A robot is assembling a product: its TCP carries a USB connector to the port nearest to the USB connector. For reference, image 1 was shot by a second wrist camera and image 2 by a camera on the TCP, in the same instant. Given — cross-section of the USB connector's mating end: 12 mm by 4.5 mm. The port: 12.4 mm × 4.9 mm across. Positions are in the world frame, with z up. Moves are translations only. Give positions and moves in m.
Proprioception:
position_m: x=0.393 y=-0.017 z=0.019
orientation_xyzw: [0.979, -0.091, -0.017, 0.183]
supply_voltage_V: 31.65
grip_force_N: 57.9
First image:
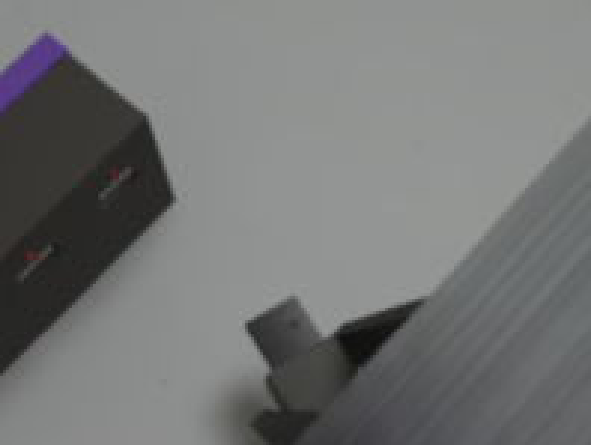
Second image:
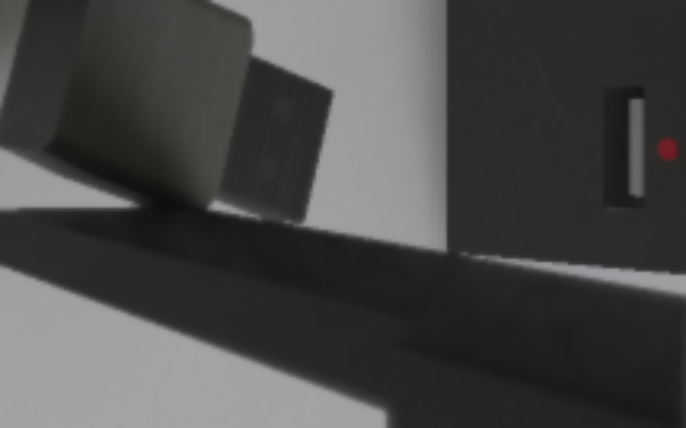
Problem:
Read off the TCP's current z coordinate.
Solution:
0.019 m
